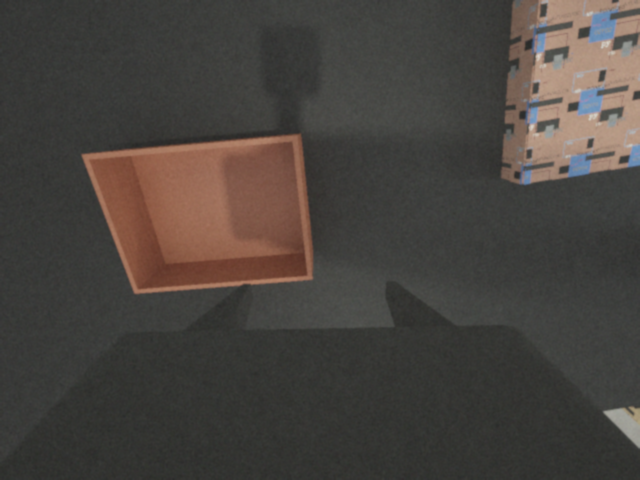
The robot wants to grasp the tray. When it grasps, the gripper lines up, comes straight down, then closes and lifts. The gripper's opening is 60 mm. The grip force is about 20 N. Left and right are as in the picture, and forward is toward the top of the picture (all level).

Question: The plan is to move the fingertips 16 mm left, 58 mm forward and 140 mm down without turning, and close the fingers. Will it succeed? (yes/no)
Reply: no

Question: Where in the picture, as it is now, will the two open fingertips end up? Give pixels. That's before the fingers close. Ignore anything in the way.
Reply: [261, 140] and [333, 139]

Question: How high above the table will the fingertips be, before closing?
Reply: 28 mm

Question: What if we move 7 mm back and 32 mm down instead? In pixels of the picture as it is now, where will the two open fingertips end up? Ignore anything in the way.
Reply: [265, 271] and [371, 269]

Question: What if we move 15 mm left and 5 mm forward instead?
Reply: [217, 282] and [353, 279]
